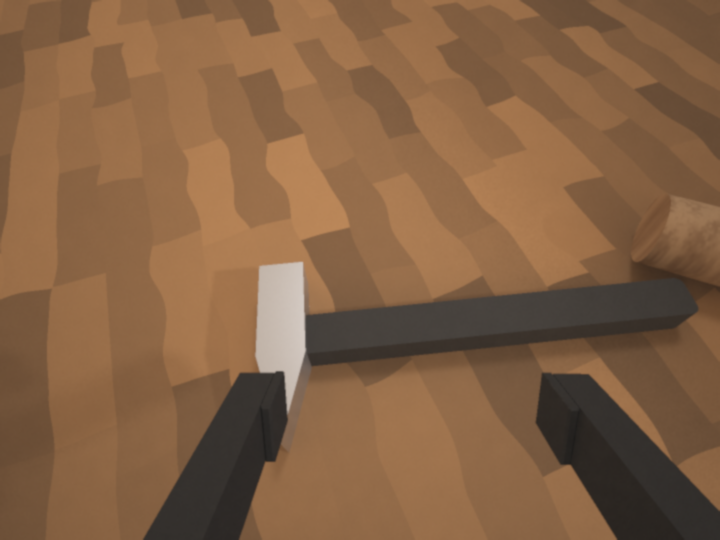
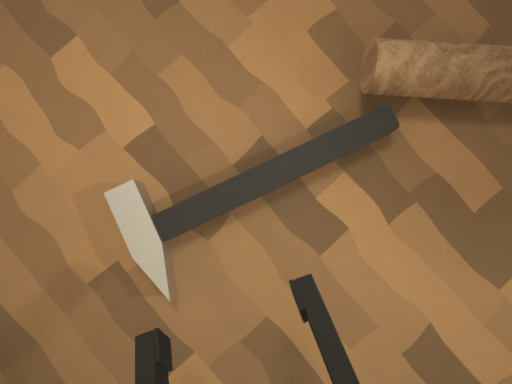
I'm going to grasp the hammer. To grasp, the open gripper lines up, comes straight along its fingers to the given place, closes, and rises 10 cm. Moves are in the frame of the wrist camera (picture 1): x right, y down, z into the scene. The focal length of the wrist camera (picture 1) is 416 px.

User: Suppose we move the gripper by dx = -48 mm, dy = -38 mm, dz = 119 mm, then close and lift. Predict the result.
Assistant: It's held firmly, and lifts cleanly.

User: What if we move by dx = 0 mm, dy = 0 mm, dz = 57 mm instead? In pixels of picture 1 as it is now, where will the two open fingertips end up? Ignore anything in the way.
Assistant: (311, 352) and (476, 353)

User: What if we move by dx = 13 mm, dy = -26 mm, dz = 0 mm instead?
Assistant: (334, 297) and (586, 297)
